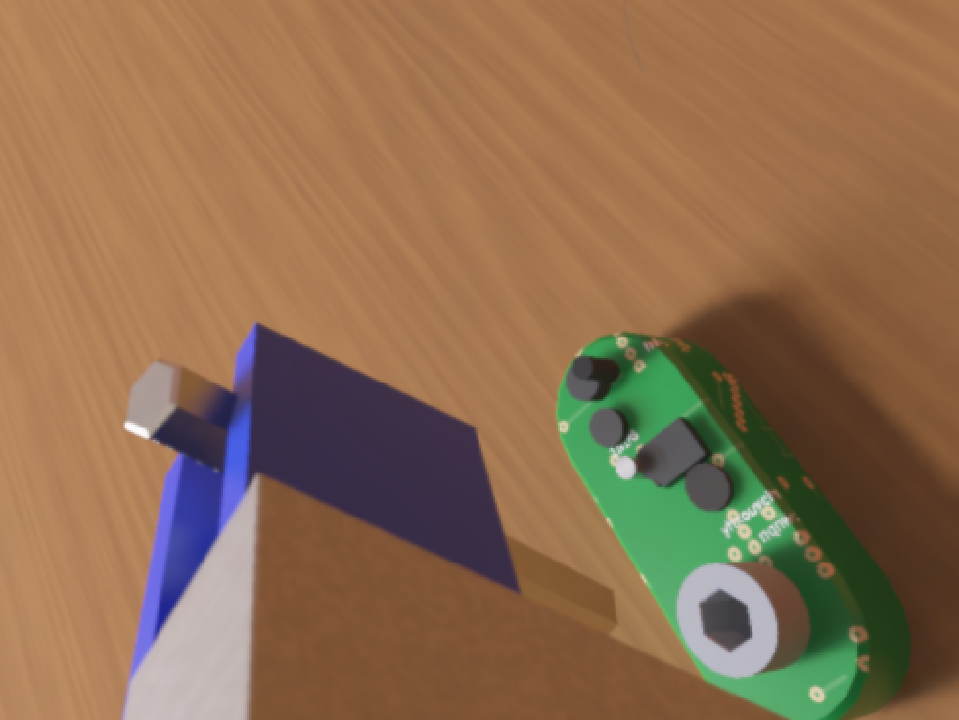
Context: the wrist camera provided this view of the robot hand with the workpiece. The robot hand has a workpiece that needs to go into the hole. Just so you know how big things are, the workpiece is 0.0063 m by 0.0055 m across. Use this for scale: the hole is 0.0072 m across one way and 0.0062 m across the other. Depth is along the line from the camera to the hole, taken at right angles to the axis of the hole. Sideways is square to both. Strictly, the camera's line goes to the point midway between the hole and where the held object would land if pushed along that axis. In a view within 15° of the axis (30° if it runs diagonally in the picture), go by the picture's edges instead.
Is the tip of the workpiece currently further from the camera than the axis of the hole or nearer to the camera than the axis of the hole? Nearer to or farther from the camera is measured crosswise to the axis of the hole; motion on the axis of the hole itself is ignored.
nearer
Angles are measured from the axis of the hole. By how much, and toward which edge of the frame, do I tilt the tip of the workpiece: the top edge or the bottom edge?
17.5° toward the top edge
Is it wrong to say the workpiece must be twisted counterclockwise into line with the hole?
Yes
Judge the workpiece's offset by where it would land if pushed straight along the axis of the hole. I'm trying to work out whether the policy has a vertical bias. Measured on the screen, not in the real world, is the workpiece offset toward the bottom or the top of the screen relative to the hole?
Top
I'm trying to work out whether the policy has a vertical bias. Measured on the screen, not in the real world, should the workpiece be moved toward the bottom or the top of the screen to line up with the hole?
Bottom
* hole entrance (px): [725, 619]
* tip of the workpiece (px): [592, 613]
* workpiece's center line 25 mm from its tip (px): [428, 532]
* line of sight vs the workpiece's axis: 34.4°
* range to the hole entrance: 16.1 cm
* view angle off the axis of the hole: 28.9°
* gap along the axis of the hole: 41.5 mm
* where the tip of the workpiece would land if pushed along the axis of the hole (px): [793, 591]
